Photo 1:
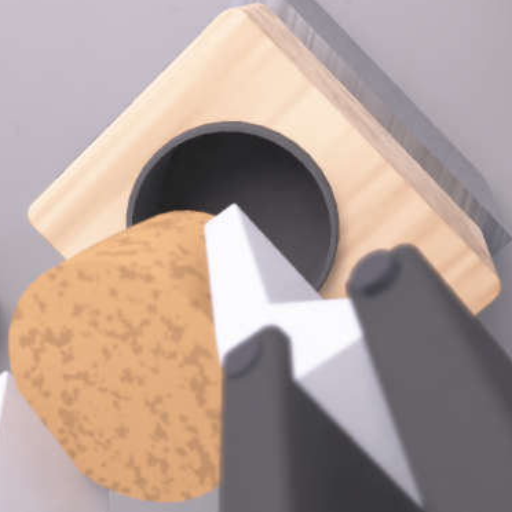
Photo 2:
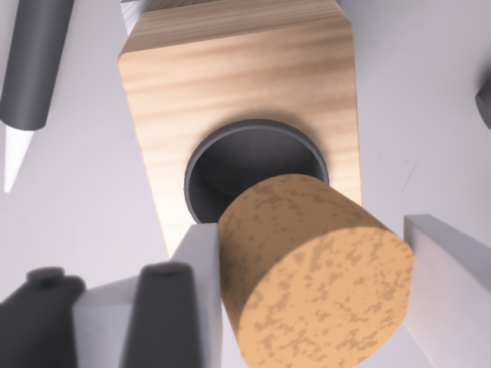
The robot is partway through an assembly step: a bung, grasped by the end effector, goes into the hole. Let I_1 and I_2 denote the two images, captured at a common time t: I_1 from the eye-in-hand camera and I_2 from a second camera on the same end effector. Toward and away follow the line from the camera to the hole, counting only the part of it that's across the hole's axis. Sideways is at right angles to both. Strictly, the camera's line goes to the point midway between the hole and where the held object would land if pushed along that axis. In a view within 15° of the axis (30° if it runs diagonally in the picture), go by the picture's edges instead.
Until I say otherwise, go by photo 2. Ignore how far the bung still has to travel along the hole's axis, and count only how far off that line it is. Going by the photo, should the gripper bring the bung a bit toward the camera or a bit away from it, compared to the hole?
A bit away from the camera, 3.4 mm.

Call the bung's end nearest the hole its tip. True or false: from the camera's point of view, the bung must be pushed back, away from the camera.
True

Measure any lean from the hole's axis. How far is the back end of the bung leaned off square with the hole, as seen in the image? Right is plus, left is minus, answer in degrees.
19°

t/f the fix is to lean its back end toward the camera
true

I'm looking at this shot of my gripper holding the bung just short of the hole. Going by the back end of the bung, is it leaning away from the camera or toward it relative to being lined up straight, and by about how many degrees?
Away from the camera, 3°
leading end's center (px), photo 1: [202, 304]
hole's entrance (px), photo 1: [229, 230]
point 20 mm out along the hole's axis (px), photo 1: [210, 262]
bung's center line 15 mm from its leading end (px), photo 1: [154, 353]
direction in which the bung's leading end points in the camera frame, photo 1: [0.44, -0.36, 0.82]
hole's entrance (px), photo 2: [256, 190]
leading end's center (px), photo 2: [278, 236]
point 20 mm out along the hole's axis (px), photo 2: [261, 237]
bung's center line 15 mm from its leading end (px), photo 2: [310, 281]
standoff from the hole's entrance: 25.0 mm
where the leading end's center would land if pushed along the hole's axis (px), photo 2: [270, 177]
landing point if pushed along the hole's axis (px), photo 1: [227, 259]

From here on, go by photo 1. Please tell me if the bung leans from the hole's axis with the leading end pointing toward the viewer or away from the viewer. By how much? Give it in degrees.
17° toward

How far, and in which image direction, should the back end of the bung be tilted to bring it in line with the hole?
9° to the right
